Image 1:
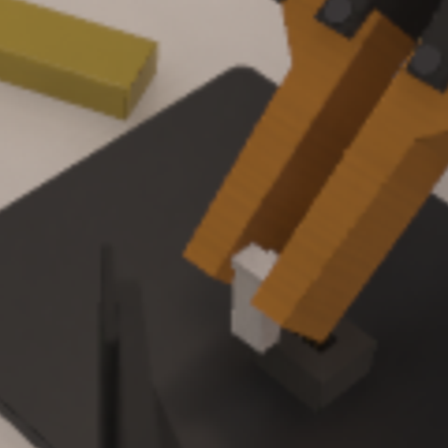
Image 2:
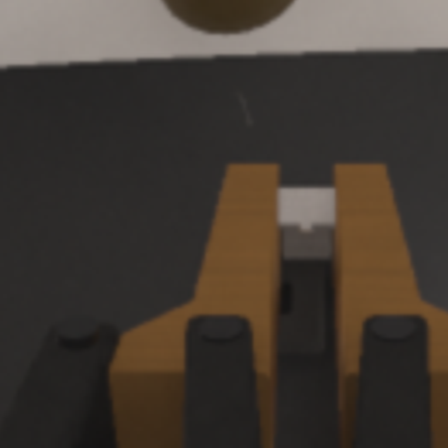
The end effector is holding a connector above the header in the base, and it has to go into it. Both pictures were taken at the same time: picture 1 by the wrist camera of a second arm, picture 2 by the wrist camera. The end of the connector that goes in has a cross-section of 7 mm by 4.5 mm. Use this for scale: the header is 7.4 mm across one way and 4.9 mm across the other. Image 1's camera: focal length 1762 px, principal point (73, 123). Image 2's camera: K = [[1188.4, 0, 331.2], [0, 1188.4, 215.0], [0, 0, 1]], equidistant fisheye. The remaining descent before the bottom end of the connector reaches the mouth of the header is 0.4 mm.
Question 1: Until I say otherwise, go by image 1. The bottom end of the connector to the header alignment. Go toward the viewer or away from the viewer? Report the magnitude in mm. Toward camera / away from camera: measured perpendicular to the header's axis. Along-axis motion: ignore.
3 mm away
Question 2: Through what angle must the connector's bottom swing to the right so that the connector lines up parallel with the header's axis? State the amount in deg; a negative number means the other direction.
-3
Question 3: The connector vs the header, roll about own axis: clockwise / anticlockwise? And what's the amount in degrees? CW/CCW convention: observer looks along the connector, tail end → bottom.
0 deg
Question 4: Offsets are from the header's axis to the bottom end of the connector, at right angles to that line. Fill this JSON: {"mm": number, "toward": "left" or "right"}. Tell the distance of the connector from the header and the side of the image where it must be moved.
{"mm": 9, "toward": "right"}
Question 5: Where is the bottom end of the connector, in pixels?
(254, 335)
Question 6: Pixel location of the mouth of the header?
(313, 334)
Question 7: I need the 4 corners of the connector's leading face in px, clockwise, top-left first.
(229, 331), (248, 317), (279, 340), (261, 354)
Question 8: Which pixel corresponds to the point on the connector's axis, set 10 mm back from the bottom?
(257, 293)
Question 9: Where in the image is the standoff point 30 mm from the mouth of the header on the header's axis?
(338, 208)
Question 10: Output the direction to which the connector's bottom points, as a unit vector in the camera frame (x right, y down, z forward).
[0.02, 0.76, 0.65]
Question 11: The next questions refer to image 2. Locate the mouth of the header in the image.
(266, 298)
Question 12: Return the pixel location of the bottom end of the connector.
(306, 244)
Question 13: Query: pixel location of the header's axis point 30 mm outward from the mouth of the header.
(240, 234)
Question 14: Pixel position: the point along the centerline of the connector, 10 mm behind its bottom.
(306, 222)
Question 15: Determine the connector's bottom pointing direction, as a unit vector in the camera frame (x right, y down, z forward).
[-0.02, 0.33, 0.94]
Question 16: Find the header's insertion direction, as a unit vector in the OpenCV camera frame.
[0.05, 0.33, 0.94]
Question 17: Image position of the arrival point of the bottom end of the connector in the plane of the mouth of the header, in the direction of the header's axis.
(306, 245)
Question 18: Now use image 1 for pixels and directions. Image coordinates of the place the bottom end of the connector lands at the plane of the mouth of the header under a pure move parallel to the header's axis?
(254, 337)
